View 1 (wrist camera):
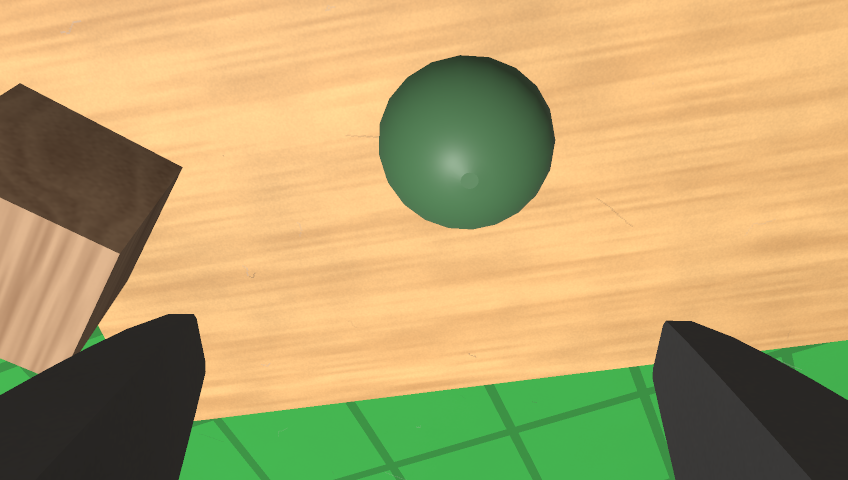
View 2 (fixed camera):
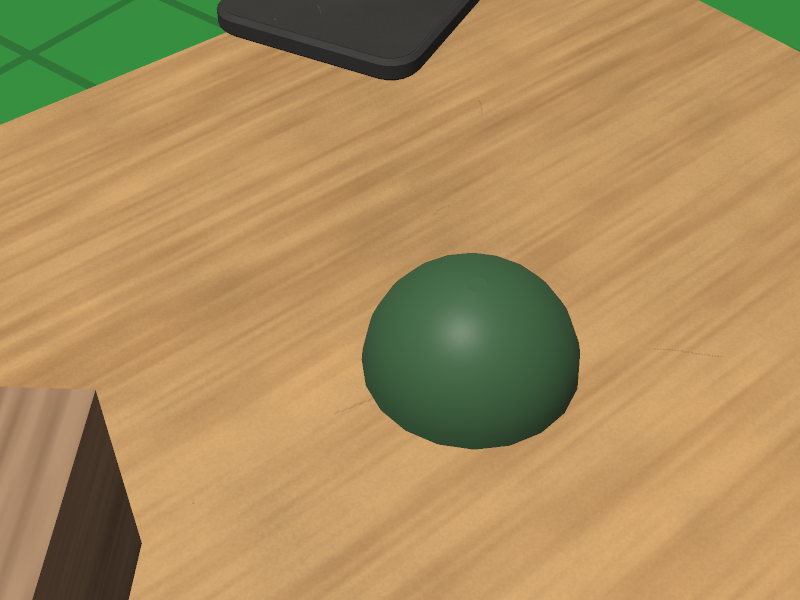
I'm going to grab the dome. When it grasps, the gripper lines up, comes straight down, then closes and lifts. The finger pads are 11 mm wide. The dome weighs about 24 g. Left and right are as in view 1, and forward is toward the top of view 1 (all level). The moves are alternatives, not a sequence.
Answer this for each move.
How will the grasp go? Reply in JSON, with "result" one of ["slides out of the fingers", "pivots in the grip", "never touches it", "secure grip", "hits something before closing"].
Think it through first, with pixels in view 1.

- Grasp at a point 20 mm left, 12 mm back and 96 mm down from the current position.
Open fingertips: [236, 157] and [486, 160]
Their height above the table: 18 mm
Way in: a finger hits the dome at [488, 177].
Answer: {"result": "hits something before closing"}

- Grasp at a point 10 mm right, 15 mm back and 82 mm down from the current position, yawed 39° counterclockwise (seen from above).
Open fingertips: [370, 259] and [584, 111]
Their height above the table: 32 mm
Way in: clear.
Between the pads: nothing. They close 5 mm short of it.
Answer: {"result": "never touches it"}
